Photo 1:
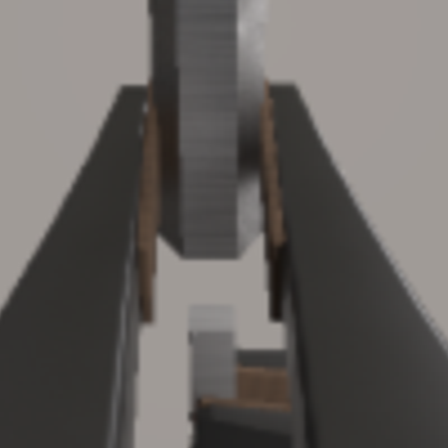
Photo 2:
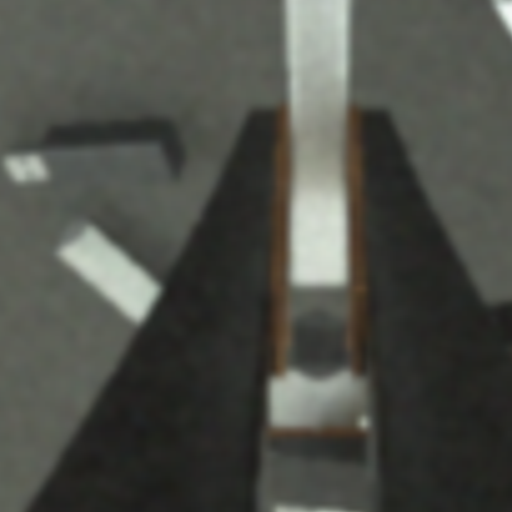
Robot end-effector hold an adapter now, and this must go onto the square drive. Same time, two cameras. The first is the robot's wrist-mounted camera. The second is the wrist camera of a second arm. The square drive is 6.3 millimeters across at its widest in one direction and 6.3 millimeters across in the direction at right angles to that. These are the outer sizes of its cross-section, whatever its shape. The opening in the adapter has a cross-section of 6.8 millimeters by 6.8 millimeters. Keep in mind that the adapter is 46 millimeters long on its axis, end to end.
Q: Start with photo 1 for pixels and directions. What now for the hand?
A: It's lined up and straight, so push it straight on.

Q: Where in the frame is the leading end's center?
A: x=210, y=235

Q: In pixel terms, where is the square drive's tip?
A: x=211, y=318

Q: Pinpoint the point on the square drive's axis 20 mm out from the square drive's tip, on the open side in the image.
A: x=209, y=197

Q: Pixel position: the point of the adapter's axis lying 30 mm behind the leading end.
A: x=207, y=32

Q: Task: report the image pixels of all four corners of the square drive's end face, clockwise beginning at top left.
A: x=189, y=305, x=233, y=304, x=235, y=332, x=188, y=332

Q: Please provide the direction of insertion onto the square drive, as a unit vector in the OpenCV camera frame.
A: [0.00, 0.91, 0.42]

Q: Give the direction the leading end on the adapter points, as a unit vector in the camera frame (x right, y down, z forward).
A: [0.00, 0.91, 0.42]

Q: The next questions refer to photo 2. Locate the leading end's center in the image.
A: x=318, y=344

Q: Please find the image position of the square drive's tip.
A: x=318, y=265

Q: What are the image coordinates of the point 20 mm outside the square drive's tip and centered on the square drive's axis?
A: x=318, y=375

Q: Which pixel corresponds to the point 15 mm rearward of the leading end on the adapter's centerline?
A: x=318, y=420

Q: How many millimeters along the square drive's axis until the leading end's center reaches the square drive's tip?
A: 14 mm

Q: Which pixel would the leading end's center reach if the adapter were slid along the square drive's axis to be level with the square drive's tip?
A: x=318, y=265

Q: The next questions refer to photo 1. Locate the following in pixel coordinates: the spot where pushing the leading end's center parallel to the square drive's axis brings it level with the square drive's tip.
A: x=211, y=318
